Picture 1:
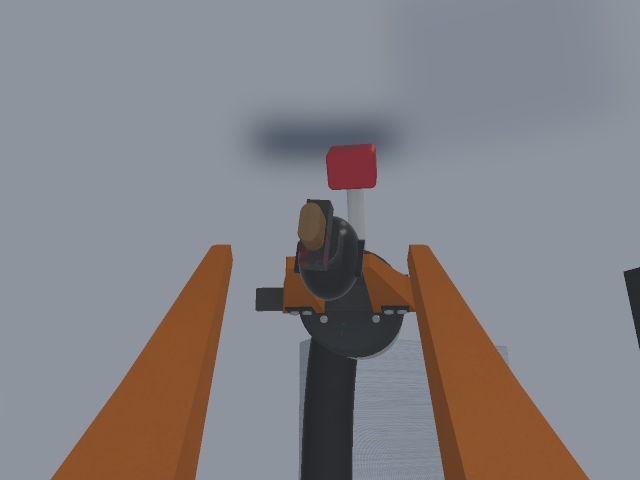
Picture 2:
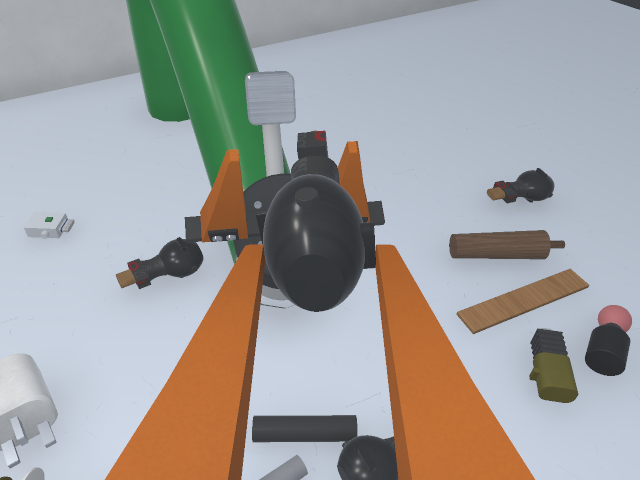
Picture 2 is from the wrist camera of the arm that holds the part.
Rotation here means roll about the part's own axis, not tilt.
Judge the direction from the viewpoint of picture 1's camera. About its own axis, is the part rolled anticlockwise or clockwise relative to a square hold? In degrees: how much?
Clockwise, 6 degrees
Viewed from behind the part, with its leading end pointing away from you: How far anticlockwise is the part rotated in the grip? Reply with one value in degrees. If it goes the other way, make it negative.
6
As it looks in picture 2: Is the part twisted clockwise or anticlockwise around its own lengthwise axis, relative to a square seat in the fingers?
Anticlockwise
